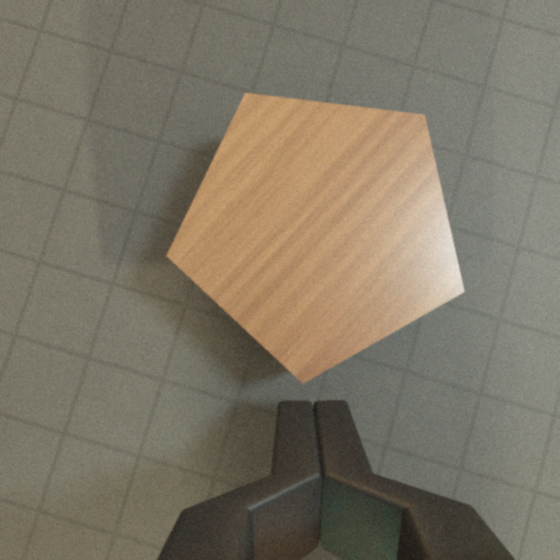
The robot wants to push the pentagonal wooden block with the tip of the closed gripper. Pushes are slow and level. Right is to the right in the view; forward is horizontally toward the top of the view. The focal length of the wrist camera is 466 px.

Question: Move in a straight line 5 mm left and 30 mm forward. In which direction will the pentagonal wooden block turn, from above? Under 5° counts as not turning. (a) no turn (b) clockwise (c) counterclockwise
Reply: b

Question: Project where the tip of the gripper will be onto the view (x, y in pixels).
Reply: (294, 323)

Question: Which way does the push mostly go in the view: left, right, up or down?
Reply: up

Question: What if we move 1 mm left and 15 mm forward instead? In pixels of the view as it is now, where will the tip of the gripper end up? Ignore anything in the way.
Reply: (308, 380)
